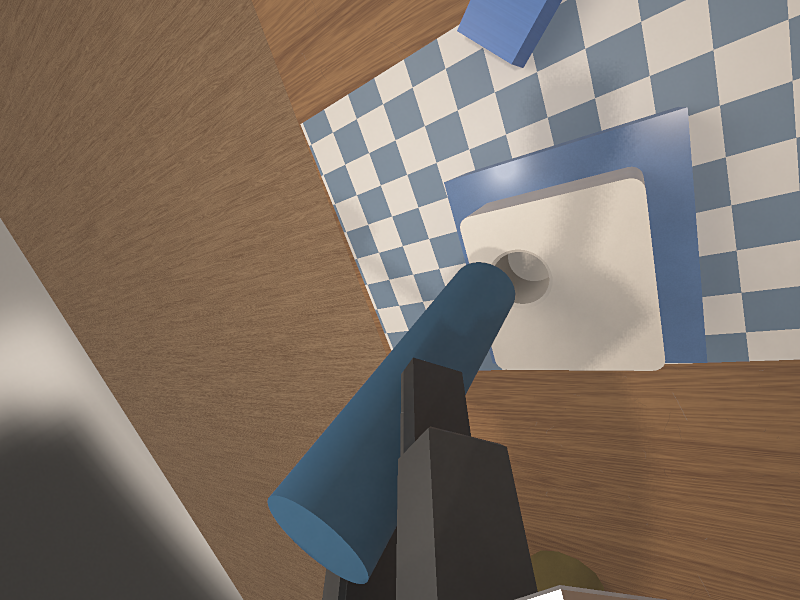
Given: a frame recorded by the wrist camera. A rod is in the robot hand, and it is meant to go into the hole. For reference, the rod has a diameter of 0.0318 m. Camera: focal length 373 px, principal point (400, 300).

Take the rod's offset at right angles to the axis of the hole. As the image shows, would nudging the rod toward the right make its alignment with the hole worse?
No
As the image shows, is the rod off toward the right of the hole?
No
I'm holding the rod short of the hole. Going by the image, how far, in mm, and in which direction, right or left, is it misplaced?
10 mm, left
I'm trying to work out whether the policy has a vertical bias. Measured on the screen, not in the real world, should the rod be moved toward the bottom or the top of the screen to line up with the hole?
Bottom
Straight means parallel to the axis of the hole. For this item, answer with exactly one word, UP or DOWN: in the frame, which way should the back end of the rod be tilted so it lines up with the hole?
UP
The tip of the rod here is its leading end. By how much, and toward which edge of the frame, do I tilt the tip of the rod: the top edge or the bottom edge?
6.5° toward the bottom edge
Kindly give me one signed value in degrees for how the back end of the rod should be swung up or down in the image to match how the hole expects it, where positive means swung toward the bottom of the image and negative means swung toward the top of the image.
-6.5°
